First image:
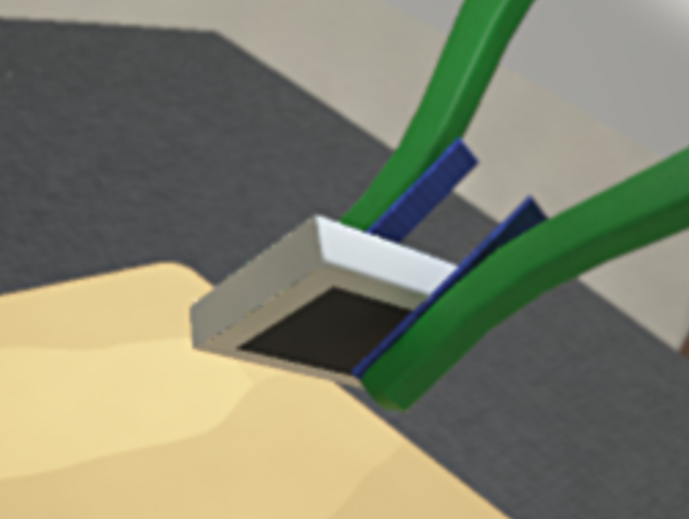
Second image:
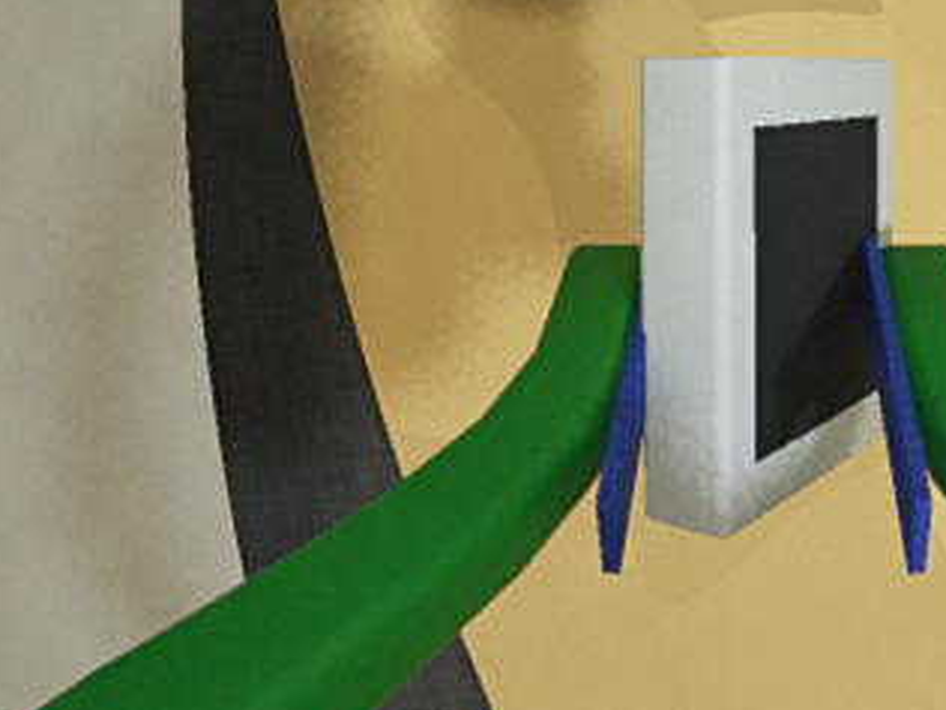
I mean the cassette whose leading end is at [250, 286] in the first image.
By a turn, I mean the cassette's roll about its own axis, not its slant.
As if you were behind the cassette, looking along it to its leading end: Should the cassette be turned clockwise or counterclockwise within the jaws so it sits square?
clockwise
